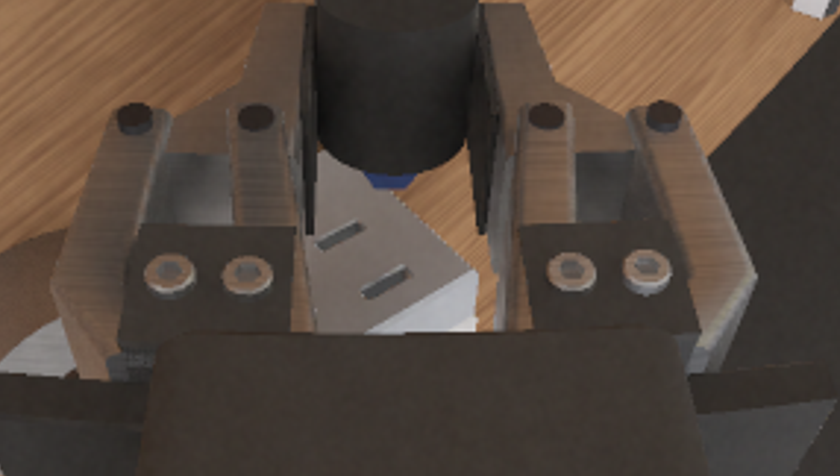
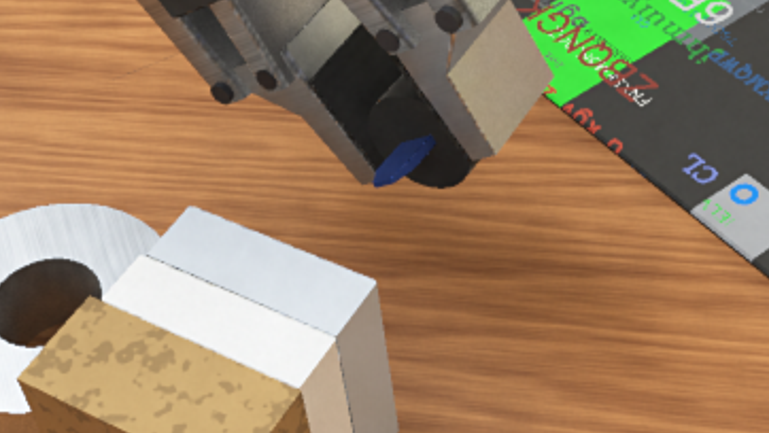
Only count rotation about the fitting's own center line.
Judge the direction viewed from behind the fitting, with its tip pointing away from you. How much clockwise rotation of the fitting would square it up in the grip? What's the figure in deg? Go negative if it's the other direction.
-1
